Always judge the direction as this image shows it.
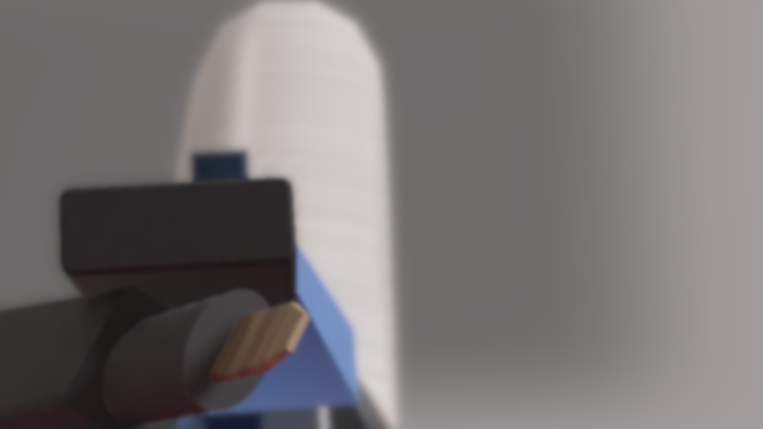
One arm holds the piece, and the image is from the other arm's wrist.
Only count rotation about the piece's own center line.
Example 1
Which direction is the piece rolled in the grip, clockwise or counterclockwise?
Clockwise
